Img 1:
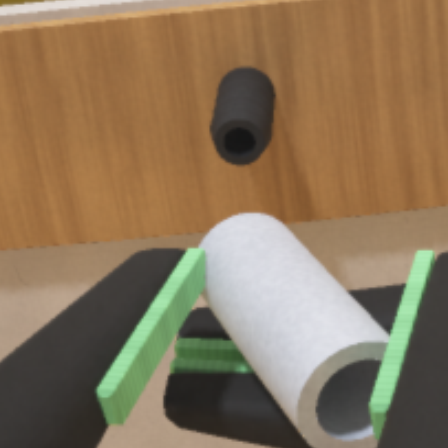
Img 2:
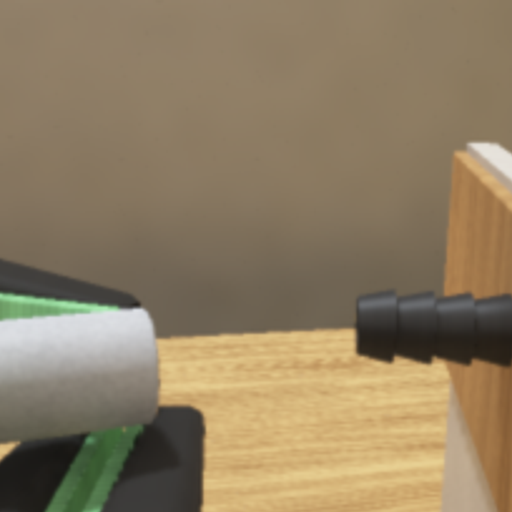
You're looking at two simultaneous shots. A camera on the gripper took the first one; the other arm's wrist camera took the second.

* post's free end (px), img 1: (239, 142)
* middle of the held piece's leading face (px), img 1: (244, 262)
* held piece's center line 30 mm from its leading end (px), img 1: (351, 391)
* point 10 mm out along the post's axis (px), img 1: (235, 173)
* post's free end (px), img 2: (356, 325)
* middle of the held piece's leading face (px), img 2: (147, 365)
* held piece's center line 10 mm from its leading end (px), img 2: (55, 375)
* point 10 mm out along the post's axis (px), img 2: (270, 322)
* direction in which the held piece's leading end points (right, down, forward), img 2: [0.89, -0.03, 0.45]
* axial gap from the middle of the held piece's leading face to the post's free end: 23.8 mm
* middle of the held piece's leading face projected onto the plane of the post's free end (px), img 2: (354, 371)
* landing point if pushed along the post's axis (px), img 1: (252, 177)
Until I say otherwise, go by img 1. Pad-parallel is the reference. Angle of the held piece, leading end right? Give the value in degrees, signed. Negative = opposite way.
-36.5
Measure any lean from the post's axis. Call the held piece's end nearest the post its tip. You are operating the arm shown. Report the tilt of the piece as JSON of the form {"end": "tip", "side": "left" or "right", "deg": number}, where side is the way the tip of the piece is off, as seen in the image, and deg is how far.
{"end": "tip", "side": "left", "deg": 21.8}
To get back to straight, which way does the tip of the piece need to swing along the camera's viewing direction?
Toward the camera
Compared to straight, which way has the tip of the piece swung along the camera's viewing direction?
Away from the camera
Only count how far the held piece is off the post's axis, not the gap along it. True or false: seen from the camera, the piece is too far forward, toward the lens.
False
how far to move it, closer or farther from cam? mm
closer, 4.9 mm
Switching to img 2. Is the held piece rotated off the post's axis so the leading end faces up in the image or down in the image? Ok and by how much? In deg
up, 7.7 degrees
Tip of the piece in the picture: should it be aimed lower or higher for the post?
lower
